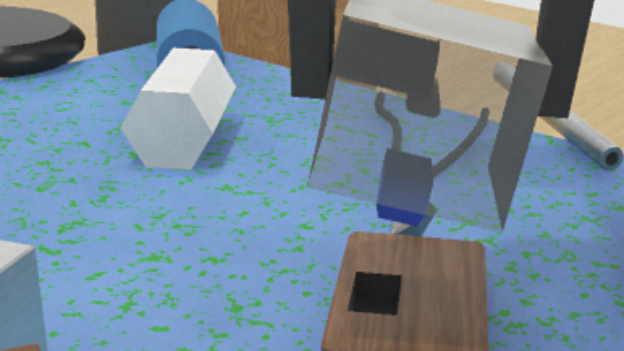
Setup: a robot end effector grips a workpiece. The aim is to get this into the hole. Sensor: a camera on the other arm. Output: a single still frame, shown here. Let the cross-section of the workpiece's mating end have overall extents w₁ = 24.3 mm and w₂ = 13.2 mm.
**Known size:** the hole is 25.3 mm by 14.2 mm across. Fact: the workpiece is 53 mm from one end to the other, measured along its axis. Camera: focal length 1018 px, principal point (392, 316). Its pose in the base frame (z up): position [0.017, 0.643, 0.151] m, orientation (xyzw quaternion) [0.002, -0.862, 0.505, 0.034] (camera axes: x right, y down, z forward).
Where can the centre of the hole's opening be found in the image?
(375, 292)
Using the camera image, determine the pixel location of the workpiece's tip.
(397, 209)
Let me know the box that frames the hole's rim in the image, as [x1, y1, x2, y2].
[347, 271, 402, 315]
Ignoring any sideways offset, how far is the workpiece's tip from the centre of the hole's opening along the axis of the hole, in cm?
2.80 cm
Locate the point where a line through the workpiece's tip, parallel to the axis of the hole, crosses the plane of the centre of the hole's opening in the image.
(391, 298)
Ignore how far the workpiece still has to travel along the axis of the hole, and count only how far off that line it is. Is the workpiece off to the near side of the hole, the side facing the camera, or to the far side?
near
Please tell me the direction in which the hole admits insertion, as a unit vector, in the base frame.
[0.00, 0.00, -1.00]
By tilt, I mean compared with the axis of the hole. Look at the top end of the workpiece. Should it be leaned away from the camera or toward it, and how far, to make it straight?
Toward the camera, 4 degrees
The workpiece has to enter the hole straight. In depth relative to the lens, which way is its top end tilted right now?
Away from the lens
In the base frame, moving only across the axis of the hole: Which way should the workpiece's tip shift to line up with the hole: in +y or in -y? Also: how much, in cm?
-y, 0.31 cm
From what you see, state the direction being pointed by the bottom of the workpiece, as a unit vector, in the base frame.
[0.17, 0.06, -0.98]
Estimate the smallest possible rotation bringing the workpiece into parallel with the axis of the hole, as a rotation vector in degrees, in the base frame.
[-4, 10, 0]
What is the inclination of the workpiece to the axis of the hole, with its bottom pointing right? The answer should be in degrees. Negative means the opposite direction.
-10
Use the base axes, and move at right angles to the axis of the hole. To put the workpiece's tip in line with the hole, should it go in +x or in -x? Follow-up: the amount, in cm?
+x, 0.46 cm
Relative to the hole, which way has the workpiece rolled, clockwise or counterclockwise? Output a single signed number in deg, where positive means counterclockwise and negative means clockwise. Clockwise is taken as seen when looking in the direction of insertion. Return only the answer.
+2
